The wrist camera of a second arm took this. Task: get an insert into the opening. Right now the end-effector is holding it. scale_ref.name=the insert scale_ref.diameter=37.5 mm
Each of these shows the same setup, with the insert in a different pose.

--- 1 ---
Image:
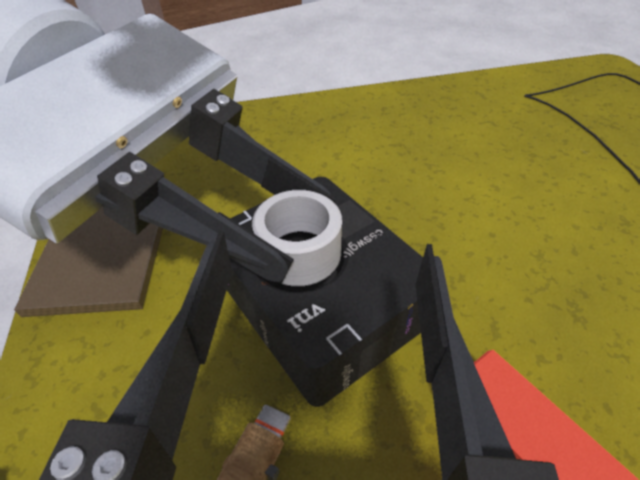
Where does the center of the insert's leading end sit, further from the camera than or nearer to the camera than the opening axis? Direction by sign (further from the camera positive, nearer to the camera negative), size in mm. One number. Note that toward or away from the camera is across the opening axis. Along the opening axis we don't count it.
0
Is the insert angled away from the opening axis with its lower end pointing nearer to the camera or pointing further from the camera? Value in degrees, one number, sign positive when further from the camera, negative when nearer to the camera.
0
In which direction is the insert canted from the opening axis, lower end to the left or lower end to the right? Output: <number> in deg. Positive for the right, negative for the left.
0
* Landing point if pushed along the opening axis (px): (299, 253)
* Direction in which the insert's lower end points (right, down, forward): [0.02, 0.68, 0.74]

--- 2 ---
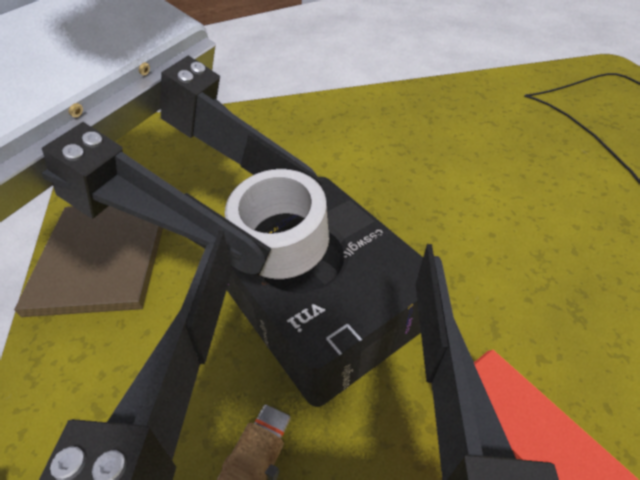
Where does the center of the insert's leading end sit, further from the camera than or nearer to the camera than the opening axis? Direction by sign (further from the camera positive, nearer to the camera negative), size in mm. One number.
-8
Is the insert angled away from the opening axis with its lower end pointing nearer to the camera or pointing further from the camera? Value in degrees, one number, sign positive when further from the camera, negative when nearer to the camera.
7
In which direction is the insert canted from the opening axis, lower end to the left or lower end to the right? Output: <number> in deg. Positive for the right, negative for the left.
4
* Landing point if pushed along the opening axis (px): (286, 268)
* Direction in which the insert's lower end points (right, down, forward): [0.08, 0.58, 0.81]

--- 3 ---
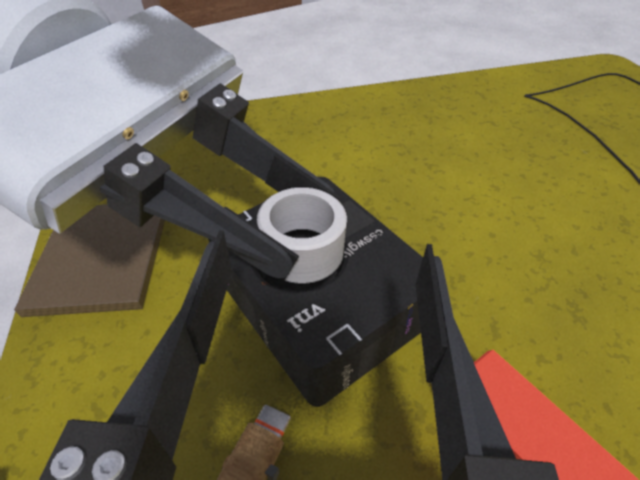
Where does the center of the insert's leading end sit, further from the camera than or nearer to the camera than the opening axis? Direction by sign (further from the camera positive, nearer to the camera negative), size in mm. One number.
1
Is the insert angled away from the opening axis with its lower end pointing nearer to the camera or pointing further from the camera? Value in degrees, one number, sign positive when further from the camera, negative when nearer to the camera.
0
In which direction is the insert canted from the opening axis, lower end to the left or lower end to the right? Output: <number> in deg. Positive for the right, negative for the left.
-2
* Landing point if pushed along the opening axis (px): (302, 251)
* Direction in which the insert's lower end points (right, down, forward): [-0.02, 0.68, 0.73]
